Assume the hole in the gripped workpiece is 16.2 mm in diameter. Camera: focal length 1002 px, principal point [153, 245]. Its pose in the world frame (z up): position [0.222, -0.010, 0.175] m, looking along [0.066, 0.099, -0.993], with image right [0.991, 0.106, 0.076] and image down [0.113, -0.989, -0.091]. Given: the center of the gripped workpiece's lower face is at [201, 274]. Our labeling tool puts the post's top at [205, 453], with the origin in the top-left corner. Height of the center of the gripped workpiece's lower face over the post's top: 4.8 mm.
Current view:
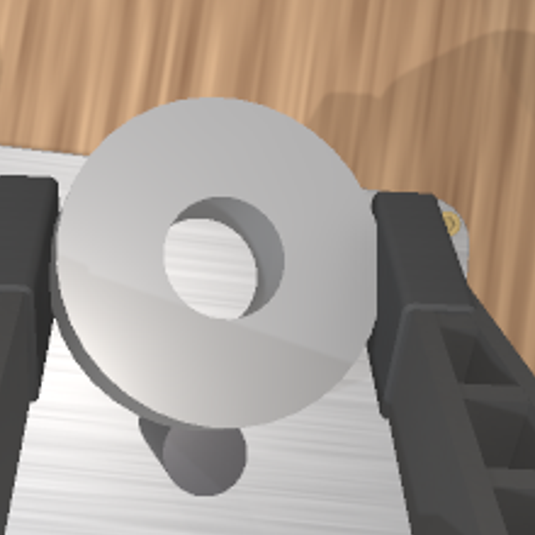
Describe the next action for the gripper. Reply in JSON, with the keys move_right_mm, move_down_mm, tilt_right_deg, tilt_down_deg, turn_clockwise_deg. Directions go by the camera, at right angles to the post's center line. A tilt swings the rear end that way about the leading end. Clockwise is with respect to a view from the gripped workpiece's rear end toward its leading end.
{"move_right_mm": 1.0, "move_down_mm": 25.6, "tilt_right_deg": -7, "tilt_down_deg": 7, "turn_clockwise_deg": 0}
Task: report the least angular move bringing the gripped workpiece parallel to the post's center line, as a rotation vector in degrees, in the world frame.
[7, -6, 0]
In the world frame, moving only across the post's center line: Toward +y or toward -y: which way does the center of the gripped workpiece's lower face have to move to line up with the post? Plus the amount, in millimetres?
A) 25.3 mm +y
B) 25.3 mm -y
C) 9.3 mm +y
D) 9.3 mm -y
B
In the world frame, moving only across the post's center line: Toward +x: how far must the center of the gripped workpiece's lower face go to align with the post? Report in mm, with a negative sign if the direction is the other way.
3.7
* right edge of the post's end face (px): [247, 453]
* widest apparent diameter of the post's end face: 86 px
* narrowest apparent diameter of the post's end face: 83 px
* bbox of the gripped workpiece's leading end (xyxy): [47, 126, 346, 430]
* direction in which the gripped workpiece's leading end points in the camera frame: [-0.19, 0.20, 0.96]
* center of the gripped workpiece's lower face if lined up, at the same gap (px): [209, 457]
